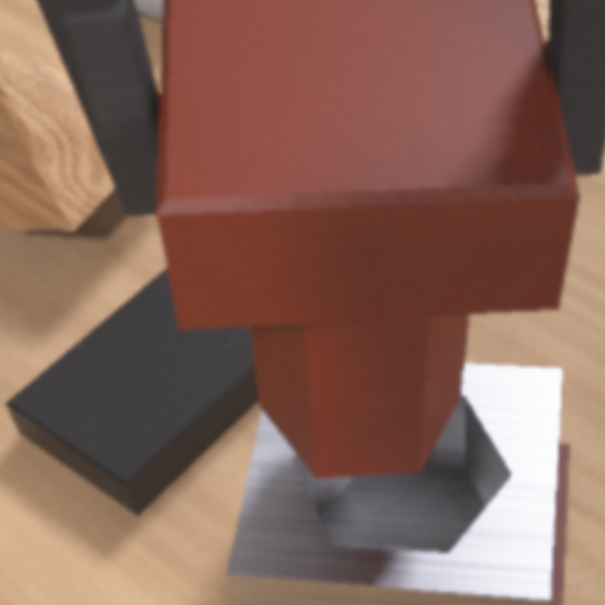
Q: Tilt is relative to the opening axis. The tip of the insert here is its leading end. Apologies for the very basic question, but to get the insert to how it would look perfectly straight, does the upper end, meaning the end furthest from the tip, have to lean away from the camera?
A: Yes

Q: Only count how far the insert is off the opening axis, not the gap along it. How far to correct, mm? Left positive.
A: -5 mm

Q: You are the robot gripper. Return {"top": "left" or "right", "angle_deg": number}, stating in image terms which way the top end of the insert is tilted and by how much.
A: {"top": "right", "angle_deg": 3}

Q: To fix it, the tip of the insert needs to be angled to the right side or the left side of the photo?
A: It needs to be angled to the right side.

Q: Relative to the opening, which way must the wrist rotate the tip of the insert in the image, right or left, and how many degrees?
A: Right, 3 degrees

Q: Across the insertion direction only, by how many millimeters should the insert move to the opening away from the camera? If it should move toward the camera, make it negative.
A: -3 mm

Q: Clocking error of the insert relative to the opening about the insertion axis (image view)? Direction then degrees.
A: CCW 11 deg
